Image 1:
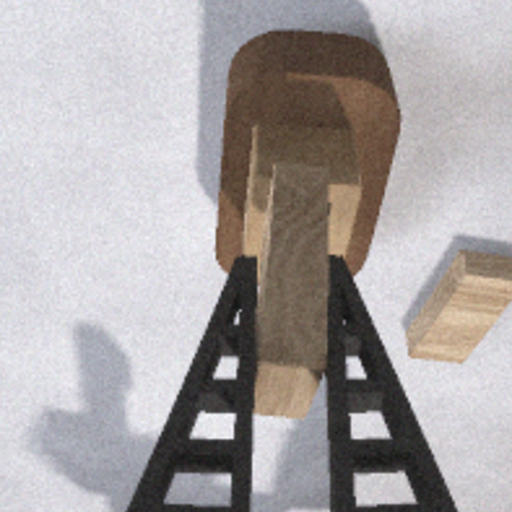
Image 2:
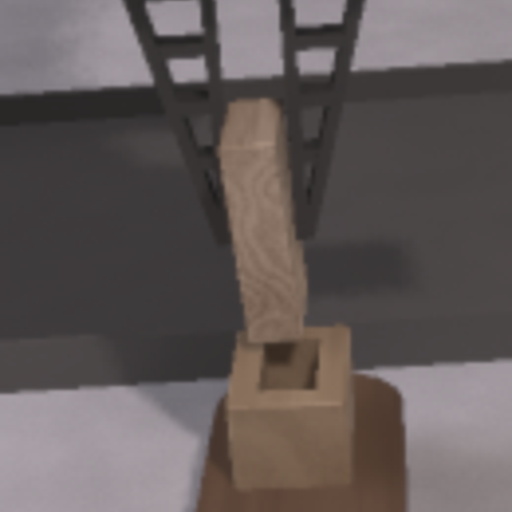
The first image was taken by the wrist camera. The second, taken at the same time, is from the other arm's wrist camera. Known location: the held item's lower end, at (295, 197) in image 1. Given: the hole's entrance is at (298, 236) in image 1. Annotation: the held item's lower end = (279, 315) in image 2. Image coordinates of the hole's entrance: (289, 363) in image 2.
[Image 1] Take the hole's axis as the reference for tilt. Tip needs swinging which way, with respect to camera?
Away from the camera.
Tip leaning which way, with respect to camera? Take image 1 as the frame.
Toward the camera.
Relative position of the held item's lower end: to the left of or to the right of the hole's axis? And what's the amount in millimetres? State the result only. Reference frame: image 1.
0.5 mm left
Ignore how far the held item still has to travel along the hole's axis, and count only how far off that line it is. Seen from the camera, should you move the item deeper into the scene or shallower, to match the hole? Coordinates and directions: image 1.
Deeper
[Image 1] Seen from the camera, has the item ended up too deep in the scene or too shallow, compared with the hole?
Too shallow
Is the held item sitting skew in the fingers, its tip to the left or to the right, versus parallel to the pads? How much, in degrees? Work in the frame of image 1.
3 degrees right
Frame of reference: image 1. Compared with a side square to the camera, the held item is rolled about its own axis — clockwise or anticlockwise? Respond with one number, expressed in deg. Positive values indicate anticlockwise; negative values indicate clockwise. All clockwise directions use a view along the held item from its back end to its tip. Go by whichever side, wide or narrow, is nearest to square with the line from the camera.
-6
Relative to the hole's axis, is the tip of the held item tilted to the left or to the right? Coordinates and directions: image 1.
Right
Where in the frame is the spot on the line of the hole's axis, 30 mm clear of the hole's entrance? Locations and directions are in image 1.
(302, 370)
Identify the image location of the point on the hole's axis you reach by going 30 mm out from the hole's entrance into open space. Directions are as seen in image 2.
(276, 198)
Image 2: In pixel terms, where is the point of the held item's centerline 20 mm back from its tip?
(264, 215)
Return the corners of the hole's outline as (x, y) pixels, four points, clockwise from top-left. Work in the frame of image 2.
(264, 340), (320, 338), (316, 388), (257, 391)
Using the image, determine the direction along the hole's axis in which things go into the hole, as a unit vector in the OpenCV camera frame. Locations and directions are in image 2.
[0.06, 0.88, 0.46]
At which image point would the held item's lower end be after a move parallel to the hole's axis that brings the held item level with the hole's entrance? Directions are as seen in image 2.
(280, 330)
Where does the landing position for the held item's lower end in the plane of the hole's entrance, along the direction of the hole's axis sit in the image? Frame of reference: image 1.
(294, 186)
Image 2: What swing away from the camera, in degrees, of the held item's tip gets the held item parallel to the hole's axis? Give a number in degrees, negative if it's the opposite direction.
-6
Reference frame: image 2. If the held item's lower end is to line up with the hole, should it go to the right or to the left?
Right
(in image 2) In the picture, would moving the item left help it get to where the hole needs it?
No
